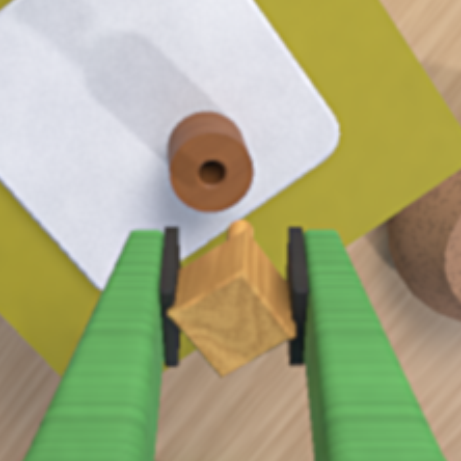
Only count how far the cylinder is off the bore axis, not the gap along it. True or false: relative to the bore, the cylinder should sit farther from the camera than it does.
False

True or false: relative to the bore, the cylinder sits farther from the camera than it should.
True

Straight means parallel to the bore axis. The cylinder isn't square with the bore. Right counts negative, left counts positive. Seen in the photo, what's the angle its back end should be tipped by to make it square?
-9°

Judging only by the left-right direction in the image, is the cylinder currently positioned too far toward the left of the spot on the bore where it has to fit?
No
